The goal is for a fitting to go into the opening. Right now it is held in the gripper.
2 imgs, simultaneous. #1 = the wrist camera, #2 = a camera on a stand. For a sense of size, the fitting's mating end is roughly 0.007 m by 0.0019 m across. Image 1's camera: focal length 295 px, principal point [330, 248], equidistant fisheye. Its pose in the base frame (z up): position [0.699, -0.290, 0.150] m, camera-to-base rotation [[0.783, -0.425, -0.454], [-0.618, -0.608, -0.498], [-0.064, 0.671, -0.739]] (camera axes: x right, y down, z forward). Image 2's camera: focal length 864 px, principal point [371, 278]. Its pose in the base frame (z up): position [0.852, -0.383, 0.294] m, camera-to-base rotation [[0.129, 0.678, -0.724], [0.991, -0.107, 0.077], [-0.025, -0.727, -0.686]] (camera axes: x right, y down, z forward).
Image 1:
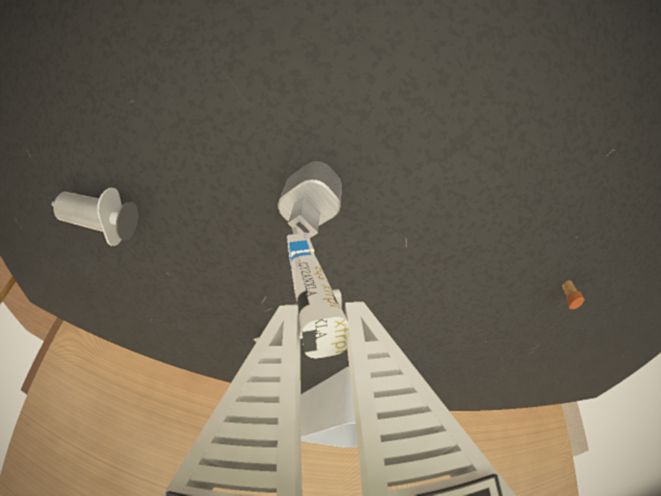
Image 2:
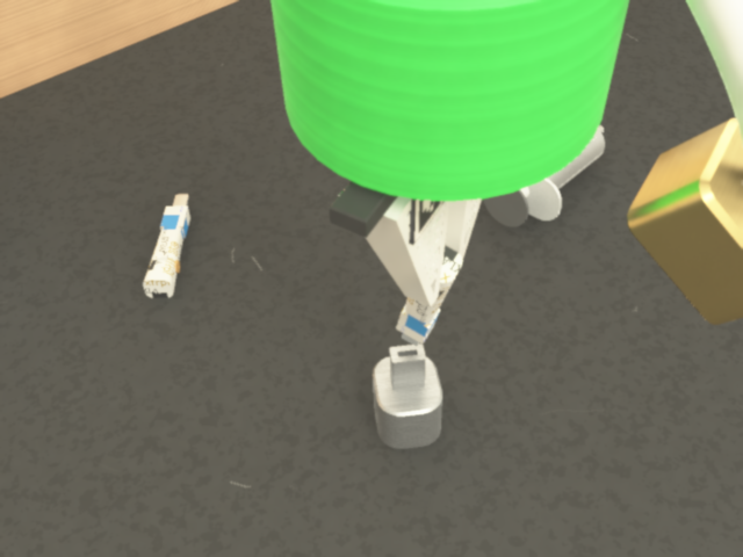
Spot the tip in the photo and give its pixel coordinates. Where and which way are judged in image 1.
[294, 234]
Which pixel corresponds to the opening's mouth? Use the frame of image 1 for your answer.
[302, 228]
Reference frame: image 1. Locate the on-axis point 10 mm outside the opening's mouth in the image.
[299, 241]
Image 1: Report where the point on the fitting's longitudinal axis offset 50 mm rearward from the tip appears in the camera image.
[311, 291]
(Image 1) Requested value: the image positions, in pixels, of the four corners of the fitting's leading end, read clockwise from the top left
[292, 227], [296, 227], [297, 240], [293, 241]
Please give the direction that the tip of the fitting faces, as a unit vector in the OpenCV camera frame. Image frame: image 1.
[-0.22, -0.41, 0.88]
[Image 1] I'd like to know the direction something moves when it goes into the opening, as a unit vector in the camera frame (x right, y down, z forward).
[0.06, -0.67, 0.74]
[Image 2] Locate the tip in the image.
[410, 340]
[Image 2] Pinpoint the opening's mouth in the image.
[407, 353]
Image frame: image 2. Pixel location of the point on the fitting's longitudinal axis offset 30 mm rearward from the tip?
[420, 311]
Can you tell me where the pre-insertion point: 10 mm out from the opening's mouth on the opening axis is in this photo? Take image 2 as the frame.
[407, 335]
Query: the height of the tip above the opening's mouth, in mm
3.8 mm
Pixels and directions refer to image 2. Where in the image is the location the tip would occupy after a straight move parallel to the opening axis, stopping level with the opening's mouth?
[410, 346]
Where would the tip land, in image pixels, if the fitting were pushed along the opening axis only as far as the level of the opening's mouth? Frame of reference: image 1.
[296, 229]
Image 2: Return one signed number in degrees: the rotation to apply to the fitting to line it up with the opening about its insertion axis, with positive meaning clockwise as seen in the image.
-37
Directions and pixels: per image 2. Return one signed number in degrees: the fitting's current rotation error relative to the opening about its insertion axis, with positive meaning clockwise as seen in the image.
37
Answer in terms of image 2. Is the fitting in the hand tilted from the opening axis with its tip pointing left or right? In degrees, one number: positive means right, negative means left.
-7
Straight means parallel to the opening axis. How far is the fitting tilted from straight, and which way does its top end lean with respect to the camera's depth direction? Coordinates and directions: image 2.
23 degrees, top end toward the camera
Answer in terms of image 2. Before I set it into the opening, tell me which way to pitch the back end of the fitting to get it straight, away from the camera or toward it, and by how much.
Away from the camera by 23°
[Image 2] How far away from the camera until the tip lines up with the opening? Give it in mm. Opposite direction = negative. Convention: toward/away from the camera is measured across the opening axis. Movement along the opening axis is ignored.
-3.4
